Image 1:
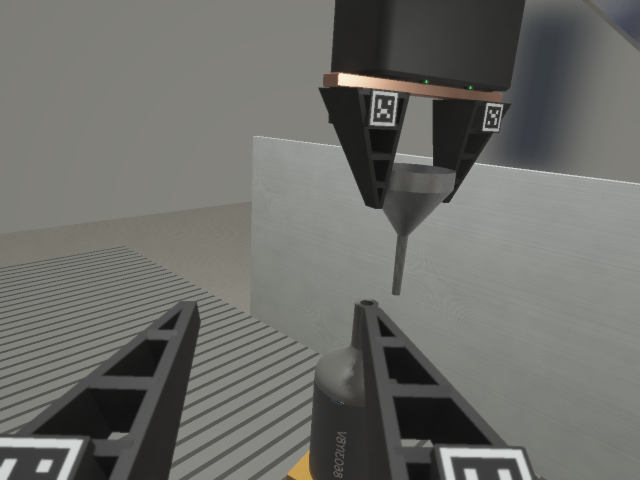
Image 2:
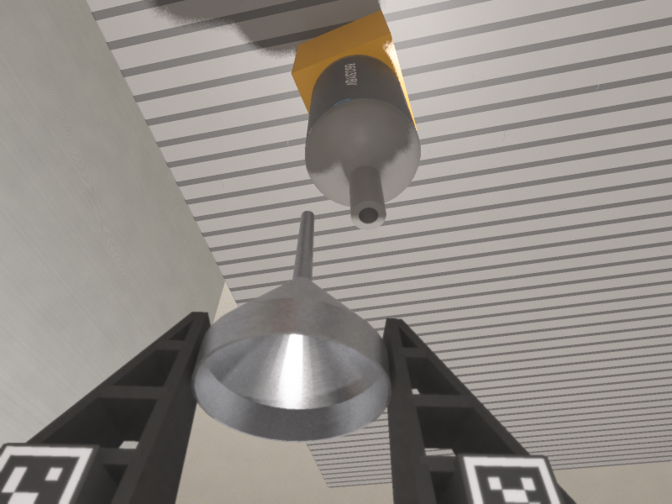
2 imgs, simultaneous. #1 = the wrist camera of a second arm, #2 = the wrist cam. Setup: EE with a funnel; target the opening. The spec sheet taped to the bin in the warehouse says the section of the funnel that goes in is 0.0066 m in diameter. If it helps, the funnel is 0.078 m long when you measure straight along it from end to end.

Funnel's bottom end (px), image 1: (395, 293)
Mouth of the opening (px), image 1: (366, 302)
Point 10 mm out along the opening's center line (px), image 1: (368, 287)
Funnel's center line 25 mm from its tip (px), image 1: (400, 255)
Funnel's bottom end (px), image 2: (307, 216)
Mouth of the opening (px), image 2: (368, 215)
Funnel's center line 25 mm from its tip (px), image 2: (304, 257)
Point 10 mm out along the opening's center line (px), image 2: (370, 231)
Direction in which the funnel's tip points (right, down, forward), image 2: [0.00, -0.64, 0.77]
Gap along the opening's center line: 1.0 mm
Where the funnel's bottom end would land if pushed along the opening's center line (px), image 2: (308, 214)
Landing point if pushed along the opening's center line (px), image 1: (395, 295)
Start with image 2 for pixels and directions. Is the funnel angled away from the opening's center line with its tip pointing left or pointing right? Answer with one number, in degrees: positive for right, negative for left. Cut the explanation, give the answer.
0
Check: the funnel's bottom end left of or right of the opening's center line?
Left
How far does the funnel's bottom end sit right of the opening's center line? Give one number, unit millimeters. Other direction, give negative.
-23.9
